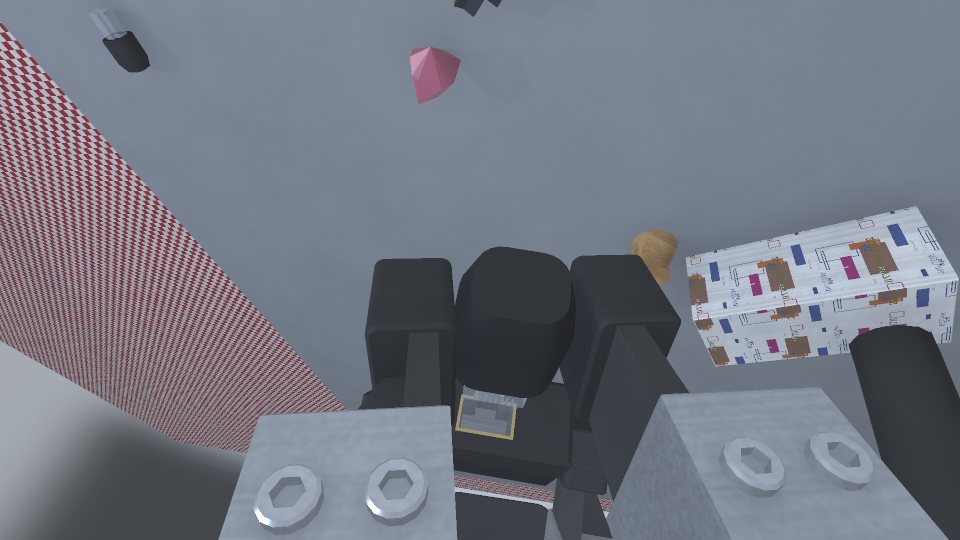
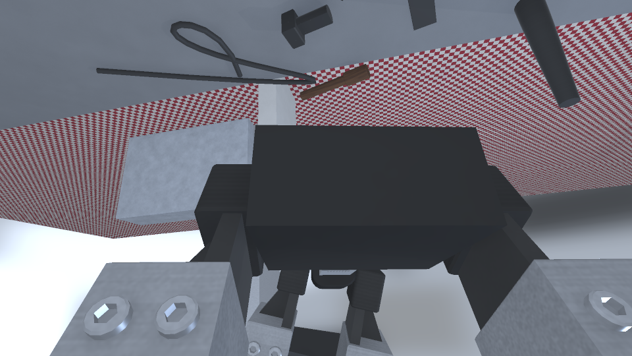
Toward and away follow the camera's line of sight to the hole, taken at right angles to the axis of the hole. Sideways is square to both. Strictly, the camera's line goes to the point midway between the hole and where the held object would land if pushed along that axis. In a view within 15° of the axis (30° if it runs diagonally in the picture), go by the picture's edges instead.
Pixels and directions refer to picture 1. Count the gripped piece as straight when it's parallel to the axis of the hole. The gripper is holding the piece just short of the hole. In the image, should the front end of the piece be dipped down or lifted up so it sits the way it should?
up
